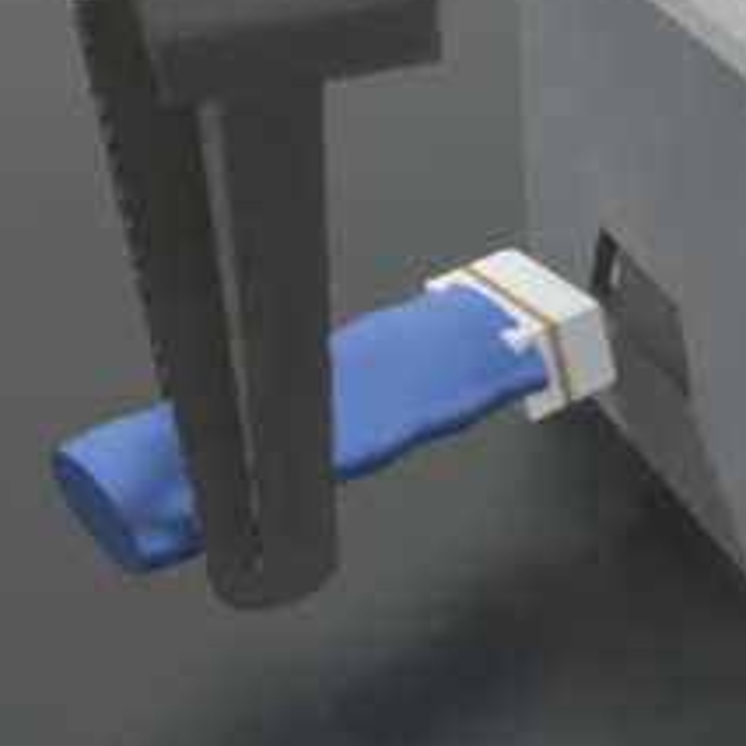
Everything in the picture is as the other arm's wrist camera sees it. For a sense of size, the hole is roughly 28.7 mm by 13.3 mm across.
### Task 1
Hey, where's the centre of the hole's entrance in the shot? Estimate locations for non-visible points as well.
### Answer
(638, 306)
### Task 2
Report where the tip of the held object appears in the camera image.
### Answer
(558, 307)
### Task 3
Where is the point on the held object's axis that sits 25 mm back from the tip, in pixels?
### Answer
(396, 379)
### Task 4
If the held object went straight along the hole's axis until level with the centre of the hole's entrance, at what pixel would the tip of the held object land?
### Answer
(614, 289)
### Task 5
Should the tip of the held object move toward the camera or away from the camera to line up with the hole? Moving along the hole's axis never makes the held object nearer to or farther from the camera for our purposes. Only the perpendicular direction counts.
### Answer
toward
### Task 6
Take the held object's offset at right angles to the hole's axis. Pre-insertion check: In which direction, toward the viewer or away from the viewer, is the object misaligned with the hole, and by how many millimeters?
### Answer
Away from the viewer, 6.1 mm
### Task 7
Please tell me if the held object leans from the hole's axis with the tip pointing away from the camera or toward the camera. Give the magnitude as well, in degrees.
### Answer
away, 9°
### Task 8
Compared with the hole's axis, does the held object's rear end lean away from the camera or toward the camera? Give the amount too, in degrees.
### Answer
toward, 9°
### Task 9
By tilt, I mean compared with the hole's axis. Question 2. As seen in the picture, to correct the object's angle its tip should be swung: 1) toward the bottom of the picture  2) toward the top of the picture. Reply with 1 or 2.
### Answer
1
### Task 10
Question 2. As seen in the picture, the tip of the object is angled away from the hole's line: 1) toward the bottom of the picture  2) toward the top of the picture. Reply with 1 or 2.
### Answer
2
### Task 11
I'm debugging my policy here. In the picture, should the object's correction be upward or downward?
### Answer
Downward
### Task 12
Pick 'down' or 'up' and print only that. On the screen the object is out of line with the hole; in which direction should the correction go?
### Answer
down
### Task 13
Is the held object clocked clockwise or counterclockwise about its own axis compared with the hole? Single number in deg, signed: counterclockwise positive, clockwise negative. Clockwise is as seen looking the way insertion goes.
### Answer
4
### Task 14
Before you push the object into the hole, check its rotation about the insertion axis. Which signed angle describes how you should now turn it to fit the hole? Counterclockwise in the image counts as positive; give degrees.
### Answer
-4°
